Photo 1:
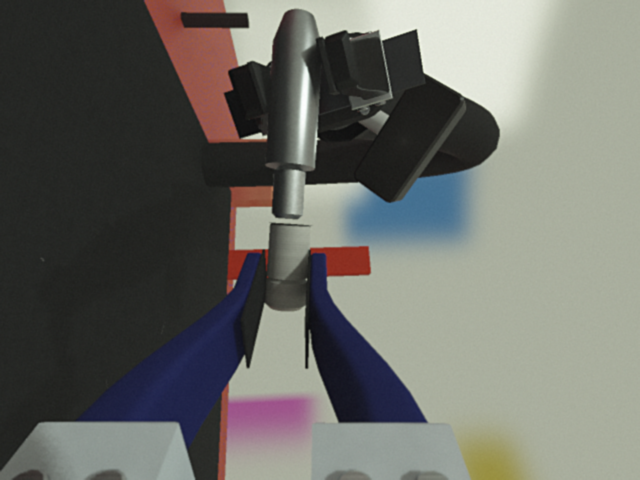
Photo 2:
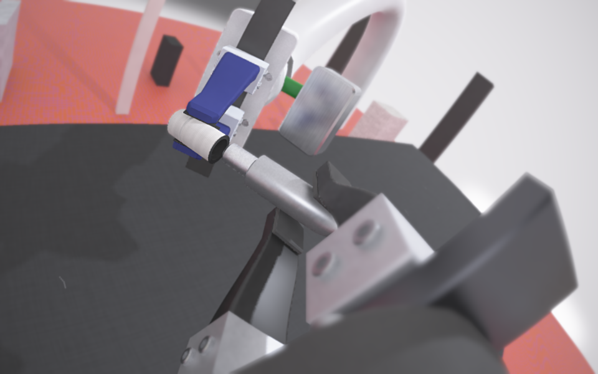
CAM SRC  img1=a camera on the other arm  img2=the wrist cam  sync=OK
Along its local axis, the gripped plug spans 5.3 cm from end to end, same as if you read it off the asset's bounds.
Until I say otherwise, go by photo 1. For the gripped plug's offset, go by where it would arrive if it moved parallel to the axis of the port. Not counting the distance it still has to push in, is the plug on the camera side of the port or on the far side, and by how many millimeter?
On the camera side, 3.7 mm.
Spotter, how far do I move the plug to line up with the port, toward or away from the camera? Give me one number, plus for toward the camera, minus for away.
-3.7 mm
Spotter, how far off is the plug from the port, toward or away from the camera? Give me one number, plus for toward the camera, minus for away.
+3.7 mm
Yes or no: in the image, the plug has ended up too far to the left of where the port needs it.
Yes
